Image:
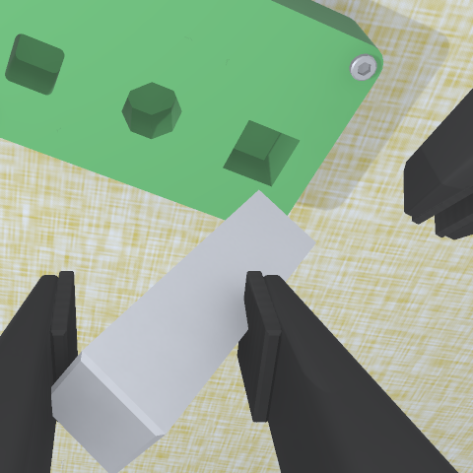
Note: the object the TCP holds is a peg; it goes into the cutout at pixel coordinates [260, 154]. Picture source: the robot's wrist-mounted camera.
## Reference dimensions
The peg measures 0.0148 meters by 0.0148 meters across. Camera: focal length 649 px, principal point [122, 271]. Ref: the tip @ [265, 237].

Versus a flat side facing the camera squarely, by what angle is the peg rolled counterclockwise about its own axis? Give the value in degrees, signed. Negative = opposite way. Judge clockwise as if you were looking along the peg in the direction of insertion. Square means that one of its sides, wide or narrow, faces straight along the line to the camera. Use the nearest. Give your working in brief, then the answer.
Across its tip, its midline runs from [241, 215] to [290, 261]
Square to the camera, that would run from [240, 215] to [290, 260]
So it's rolled about 2° clockwise
Answer: -2

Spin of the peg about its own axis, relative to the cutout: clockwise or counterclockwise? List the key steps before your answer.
Across its tip, its midline runs from [241, 215] to [290, 261]
Matched to the cutout, that would run from [238, 218] to [293, 257]
So it's rolled about 9° clockwise
Answer: clockwise

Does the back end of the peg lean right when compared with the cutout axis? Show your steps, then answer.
Tip at [265, 237]
50 mm back along its center line: [134, 378]
If it were straight, that would be at [315, 441]
The difference has a component of 157.4 px left
At about 7.07 px/mm, that's 157.4 / 7.07 = 22.3 mm
Its back end leans asin(22.3 / 50) = 26° that way, so its tip points right
Answer: no

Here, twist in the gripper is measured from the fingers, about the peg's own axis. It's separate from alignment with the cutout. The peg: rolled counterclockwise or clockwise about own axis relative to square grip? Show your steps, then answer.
Across its tip, its midline runs from [241, 215] to [290, 261]
Square in the fingers, that would run from [234, 229] to [297, 246]
So it's rolled about 32° clockwise
Answer: clockwise

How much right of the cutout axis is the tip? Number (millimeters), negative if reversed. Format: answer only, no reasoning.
-3.8

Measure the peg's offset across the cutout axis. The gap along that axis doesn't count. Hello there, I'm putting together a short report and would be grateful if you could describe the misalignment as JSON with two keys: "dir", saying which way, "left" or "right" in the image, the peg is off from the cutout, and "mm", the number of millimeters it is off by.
{"dir": "left", "mm": 3.8}

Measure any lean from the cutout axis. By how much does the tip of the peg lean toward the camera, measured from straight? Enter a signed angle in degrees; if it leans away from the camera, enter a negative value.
-16°

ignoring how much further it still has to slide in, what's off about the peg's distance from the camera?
it's too close

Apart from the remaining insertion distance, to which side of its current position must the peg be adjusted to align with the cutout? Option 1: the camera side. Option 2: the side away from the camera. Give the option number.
2

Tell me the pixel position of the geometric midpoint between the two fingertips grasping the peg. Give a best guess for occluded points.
[158, 314]

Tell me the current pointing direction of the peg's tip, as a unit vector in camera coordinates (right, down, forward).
[0.54, -0.44, 0.72]

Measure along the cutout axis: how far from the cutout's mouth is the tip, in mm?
60.7 mm

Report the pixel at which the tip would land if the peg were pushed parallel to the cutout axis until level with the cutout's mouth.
[235, 113]

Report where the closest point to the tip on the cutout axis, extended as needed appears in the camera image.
[298, 287]
